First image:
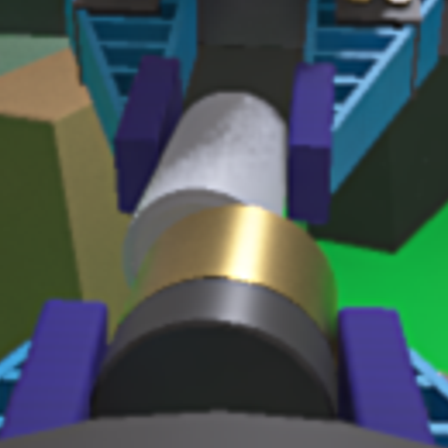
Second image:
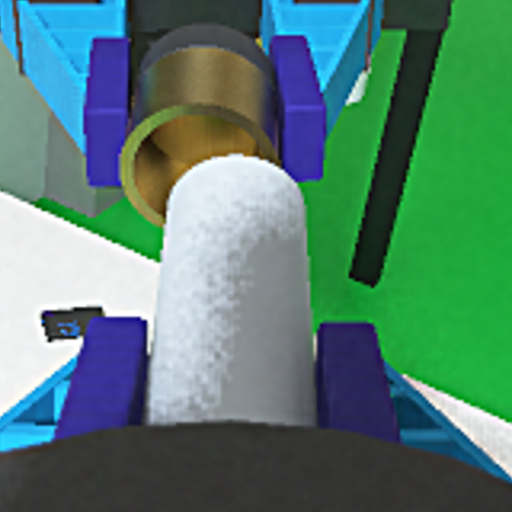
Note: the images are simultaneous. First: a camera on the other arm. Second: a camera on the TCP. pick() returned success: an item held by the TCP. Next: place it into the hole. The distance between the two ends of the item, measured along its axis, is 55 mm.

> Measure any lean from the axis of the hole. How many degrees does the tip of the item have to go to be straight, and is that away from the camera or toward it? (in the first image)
2°, away from the camera
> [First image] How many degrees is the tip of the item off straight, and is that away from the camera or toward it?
2°, toward the camera
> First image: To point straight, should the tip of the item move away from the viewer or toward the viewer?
away
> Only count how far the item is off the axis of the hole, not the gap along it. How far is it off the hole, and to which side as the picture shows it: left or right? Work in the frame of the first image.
6.1 mm to the left
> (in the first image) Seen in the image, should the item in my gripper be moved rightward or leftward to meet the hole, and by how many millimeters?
Rightward, 6.1 mm
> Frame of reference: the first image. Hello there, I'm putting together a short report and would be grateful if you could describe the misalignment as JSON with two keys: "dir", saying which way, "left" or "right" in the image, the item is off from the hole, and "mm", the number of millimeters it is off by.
{"dir": "left", "mm": 6.1}
